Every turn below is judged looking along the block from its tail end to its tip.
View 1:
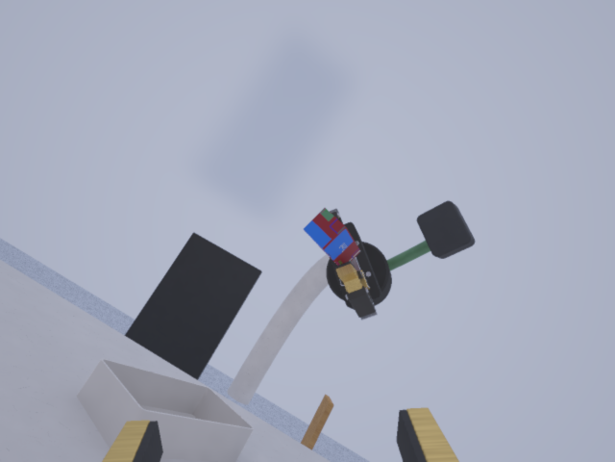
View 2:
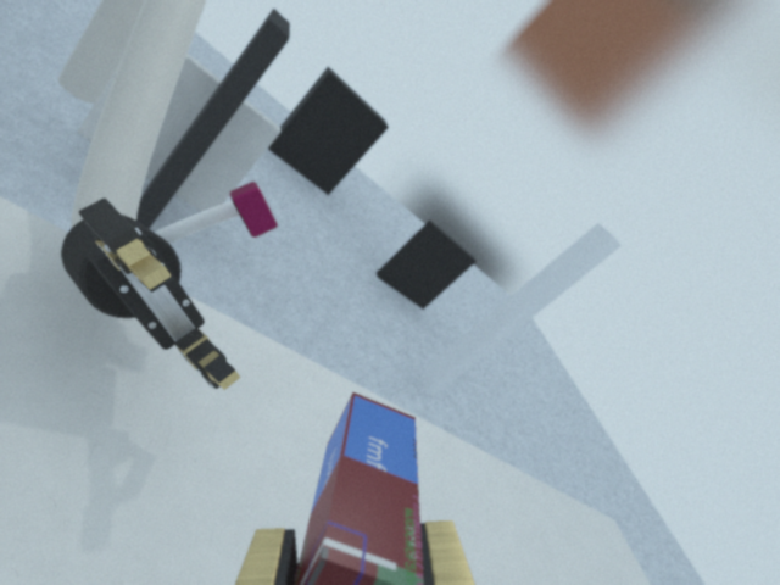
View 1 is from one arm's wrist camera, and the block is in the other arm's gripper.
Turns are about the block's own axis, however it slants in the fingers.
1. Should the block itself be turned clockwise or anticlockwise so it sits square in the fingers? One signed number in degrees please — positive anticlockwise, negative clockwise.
25
